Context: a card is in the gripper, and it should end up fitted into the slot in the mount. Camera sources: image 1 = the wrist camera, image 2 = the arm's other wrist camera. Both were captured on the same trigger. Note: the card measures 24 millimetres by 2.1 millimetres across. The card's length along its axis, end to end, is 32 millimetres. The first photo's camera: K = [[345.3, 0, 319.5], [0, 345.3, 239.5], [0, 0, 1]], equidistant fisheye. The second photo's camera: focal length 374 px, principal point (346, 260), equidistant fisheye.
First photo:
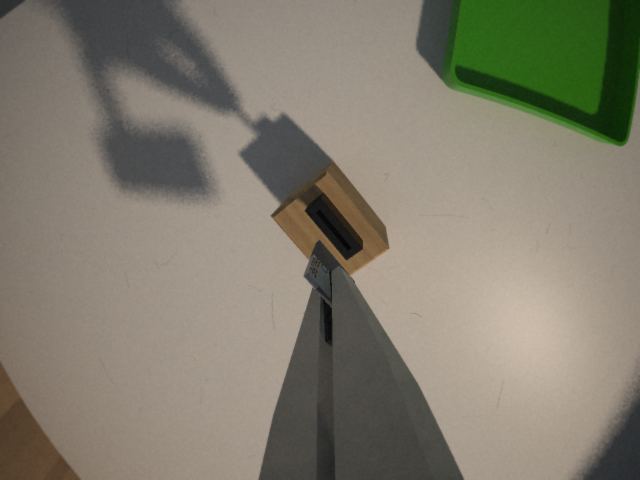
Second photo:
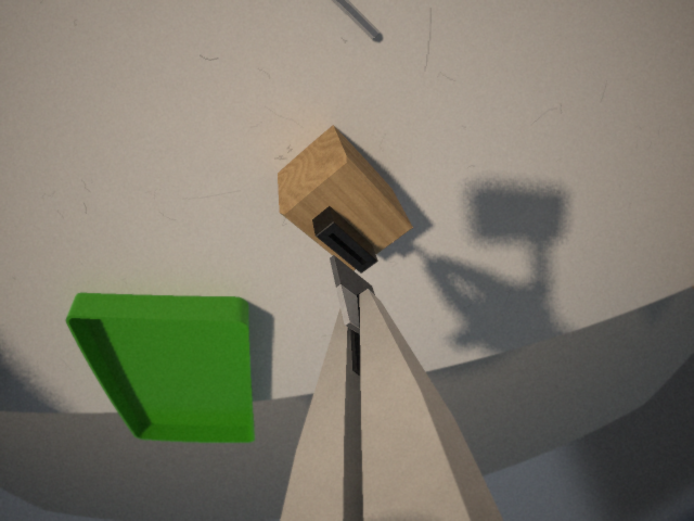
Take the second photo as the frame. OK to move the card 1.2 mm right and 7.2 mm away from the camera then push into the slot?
Yes. It's already straight, so go ahead.
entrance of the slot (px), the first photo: (333, 230)
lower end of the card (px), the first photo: (335, 262)
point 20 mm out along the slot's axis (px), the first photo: (329, 245)
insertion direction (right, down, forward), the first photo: [0.12, -0.35, 0.93]
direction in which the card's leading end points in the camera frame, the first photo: [0.12, -0.35, 0.93]
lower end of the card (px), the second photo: (351, 272)
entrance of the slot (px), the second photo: (348, 249)
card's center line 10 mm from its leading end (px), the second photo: (356, 290)
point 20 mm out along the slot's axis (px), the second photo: (357, 281)
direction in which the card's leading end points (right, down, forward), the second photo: [-0.18, -0.65, 0.74]
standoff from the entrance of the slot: 21.7 mm
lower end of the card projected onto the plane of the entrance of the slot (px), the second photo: (342, 238)
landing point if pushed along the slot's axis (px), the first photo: (339, 243)
